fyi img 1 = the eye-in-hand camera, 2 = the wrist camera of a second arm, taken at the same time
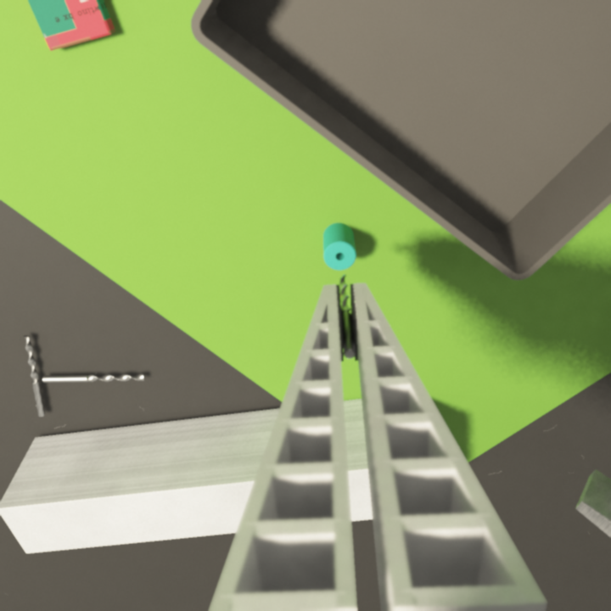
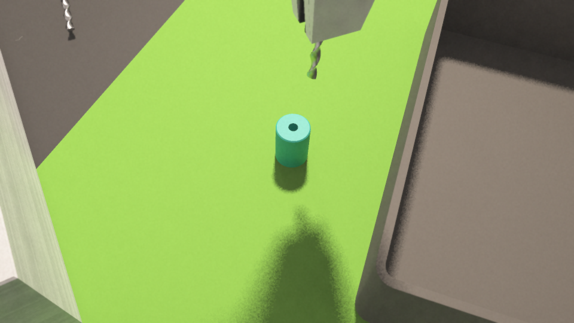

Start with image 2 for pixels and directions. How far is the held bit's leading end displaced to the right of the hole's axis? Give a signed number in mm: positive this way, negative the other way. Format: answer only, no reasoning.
+4.5
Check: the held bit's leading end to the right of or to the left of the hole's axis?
Right
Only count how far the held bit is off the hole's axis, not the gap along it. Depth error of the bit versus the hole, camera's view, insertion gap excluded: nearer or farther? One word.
farther
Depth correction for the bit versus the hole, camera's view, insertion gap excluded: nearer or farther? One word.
nearer
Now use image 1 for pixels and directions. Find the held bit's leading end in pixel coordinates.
(342, 277)
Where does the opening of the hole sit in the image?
(339, 256)
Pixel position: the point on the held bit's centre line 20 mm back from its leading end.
(345, 305)
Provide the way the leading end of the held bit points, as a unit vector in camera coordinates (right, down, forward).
[0.01, -0.48, 0.88]
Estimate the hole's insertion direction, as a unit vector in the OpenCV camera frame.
[0.01, -0.54, 0.84]
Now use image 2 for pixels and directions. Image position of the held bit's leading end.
(311, 76)
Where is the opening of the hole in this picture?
(293, 127)
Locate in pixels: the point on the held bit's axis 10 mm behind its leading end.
(315, 53)
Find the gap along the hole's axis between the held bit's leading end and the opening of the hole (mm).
25.0
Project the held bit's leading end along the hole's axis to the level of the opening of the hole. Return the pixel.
(306, 123)
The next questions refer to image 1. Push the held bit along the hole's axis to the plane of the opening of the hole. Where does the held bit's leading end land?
(340, 245)
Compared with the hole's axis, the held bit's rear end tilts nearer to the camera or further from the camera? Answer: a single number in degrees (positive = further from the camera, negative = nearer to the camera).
-4
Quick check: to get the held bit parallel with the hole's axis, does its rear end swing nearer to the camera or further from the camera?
Further
